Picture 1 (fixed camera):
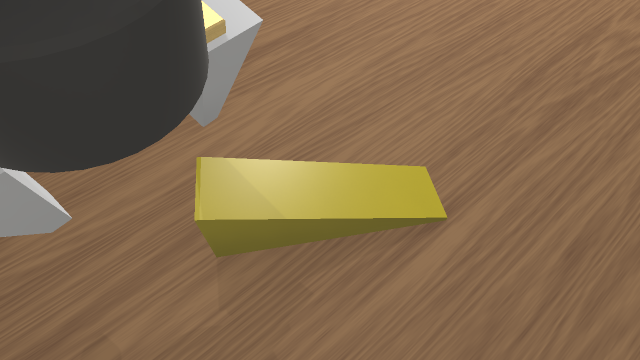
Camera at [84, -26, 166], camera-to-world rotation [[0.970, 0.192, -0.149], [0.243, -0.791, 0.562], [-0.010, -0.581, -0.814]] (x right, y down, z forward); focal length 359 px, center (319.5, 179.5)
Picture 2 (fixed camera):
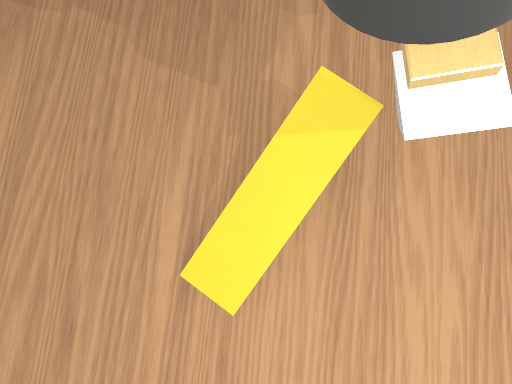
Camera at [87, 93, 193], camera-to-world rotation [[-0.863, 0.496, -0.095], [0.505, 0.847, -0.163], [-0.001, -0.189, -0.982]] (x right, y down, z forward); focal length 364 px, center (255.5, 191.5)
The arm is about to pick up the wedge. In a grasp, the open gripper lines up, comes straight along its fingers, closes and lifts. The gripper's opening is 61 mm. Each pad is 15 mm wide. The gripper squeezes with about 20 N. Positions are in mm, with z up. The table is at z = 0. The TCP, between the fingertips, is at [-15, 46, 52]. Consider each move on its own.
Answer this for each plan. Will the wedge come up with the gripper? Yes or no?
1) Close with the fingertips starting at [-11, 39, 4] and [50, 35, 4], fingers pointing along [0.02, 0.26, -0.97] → No
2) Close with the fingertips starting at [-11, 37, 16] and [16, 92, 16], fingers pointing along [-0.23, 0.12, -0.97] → No
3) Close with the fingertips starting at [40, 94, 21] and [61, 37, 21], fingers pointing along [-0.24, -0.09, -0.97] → Yes
